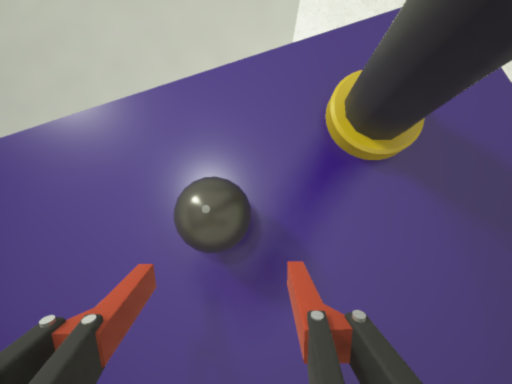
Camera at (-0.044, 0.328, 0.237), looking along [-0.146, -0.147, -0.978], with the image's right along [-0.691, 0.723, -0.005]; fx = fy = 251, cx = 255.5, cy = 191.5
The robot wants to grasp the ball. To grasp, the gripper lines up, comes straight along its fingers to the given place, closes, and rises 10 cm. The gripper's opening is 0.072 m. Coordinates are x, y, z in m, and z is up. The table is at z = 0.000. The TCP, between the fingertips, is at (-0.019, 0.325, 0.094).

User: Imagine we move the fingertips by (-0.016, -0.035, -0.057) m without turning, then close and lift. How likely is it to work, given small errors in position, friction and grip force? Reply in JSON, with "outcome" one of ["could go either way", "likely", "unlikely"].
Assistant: {"outcome": "likely"}
